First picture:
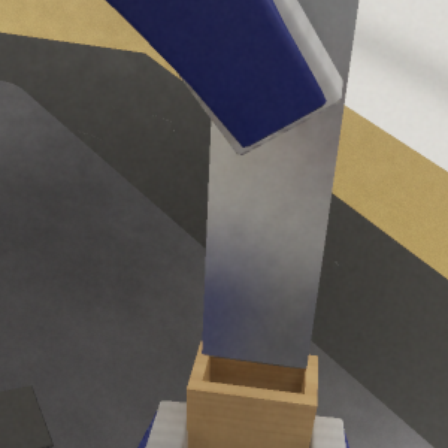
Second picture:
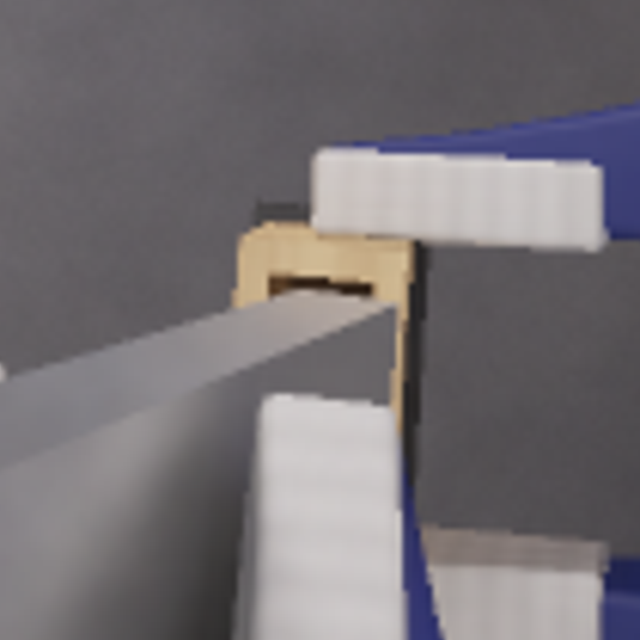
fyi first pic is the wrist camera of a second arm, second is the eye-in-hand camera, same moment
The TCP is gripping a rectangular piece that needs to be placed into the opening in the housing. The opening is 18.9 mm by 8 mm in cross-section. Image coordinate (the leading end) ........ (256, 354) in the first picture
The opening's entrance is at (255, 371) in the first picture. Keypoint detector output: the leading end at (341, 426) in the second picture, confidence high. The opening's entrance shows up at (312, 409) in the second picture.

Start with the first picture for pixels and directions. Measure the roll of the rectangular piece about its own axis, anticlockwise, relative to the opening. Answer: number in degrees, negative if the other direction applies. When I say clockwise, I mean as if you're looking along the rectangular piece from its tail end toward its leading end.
-2

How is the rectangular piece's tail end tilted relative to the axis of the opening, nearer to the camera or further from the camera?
Further

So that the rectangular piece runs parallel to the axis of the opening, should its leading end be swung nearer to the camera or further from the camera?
Further

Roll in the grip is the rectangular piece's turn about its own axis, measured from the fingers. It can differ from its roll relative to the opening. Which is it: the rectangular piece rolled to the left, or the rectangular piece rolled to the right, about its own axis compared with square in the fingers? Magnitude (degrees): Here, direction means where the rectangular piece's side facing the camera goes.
0°

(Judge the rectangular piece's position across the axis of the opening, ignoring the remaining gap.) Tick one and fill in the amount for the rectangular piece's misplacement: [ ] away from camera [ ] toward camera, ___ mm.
Toward camera, 2.5 mm

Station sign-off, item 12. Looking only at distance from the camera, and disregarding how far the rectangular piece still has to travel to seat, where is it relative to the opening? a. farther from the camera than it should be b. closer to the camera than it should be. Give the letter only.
b
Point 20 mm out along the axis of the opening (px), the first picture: (263, 287)
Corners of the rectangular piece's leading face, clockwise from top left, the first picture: (215, 341), (300, 353), (299, 369), (209, 356)
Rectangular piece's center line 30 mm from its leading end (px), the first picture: (271, 193)
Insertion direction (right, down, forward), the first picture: [-0.08, 0.83, 0.55]
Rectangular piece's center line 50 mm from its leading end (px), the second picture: (137, 557)
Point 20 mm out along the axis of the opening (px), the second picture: (294, 448)
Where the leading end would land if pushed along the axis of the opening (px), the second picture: (345, 414)
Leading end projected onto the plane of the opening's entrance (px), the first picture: (253, 381)
